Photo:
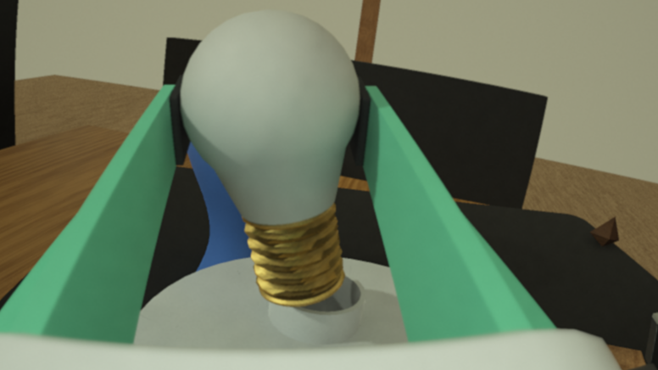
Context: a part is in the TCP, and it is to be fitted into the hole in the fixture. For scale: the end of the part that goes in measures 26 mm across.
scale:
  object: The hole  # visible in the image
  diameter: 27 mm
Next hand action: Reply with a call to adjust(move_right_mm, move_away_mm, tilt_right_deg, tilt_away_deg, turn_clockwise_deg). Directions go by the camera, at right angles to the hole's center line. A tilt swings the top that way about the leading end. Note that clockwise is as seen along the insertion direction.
adjust(5.6, 11.5, 15, 4, 0)
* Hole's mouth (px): (319, 288)
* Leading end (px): (301, 282)
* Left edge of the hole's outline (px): (277, 281)
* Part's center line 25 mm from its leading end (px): (287, 205)
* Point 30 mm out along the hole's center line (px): (333, 201)
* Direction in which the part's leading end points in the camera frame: [0.14, 0.94, 0.31]
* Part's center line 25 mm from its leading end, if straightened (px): (312, 203)
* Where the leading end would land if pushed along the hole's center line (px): (298, 304)
